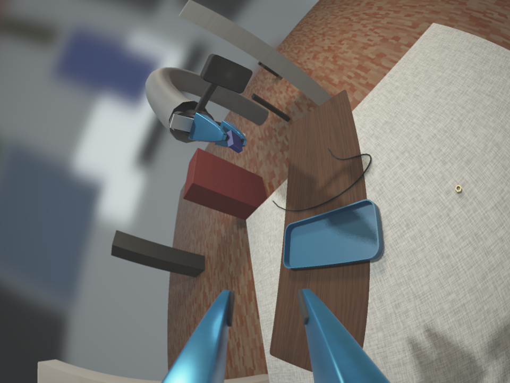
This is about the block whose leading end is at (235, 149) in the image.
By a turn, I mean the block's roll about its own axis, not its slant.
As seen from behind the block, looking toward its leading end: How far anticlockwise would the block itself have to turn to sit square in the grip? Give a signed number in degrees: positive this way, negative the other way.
-22
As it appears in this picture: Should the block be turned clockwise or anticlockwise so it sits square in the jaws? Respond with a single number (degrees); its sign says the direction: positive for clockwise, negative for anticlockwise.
-22
